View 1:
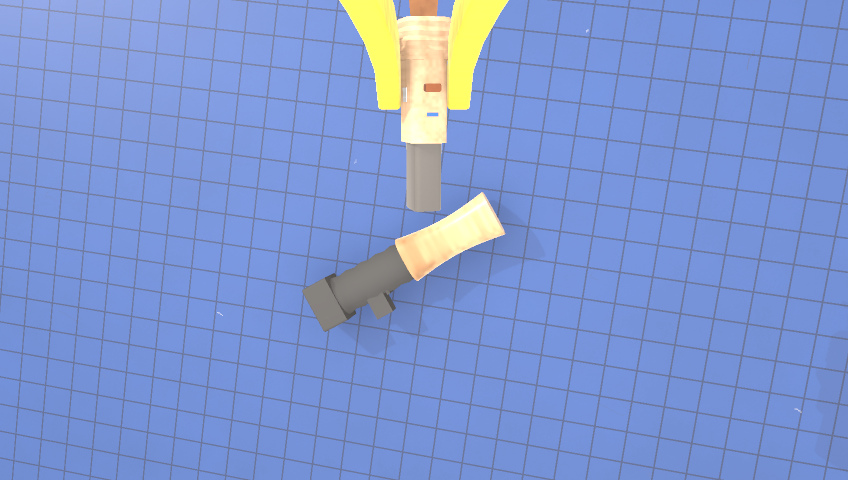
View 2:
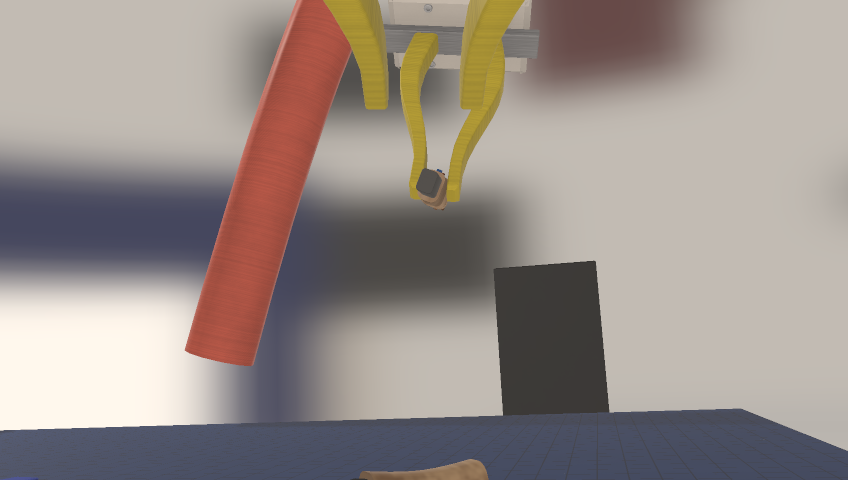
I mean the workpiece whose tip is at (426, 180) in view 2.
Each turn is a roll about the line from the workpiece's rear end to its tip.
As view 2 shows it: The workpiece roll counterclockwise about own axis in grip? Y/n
No
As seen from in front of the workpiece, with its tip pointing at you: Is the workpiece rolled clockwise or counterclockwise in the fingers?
Clockwise
